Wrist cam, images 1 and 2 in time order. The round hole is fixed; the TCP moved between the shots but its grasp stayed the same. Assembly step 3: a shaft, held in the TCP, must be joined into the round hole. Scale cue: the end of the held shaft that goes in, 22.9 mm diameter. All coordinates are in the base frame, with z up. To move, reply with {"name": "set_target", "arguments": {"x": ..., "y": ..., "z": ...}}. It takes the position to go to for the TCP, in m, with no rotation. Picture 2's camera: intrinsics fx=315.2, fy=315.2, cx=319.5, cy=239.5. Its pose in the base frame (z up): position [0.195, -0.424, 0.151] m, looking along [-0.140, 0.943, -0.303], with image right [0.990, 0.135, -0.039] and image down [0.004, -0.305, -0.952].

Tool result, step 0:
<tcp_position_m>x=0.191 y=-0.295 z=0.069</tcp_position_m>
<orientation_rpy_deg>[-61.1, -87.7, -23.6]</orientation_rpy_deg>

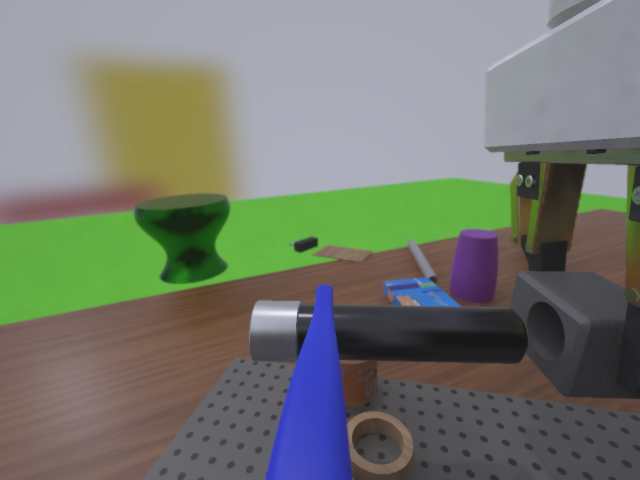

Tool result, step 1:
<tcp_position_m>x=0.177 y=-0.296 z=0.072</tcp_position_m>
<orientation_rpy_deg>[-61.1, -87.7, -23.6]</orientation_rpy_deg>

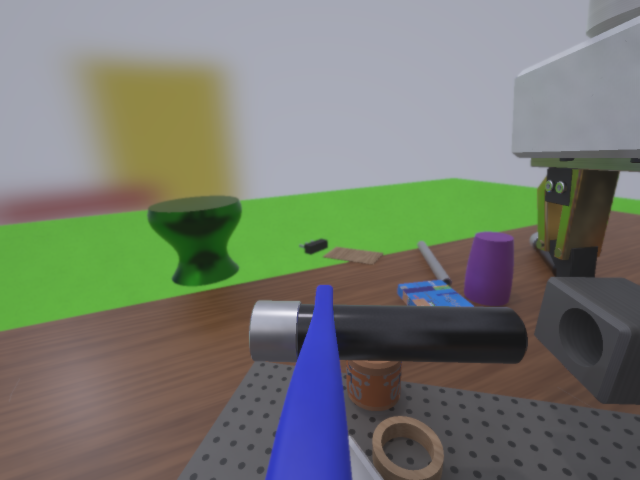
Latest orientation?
[-61.1, -87.7, -23.6]
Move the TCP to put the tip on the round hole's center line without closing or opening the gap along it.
{"name": "set_target", "arguments": {"x": 0.177, "y": -0.296, "z": 0.072}}
